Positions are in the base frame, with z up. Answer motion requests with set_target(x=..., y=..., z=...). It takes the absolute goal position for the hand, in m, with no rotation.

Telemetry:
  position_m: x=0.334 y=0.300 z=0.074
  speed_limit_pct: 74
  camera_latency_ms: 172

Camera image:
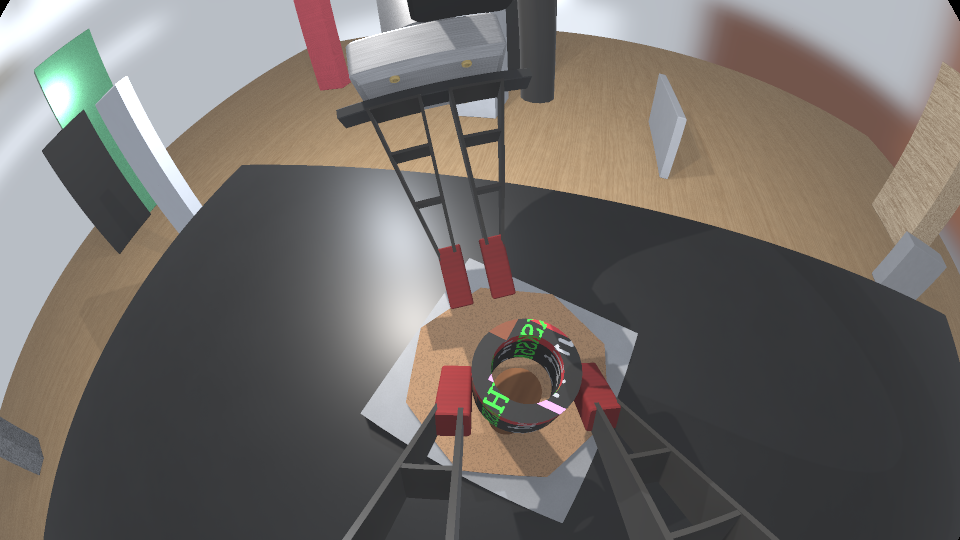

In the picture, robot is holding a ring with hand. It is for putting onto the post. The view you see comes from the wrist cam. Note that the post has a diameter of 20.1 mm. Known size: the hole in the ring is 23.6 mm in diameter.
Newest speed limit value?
74%
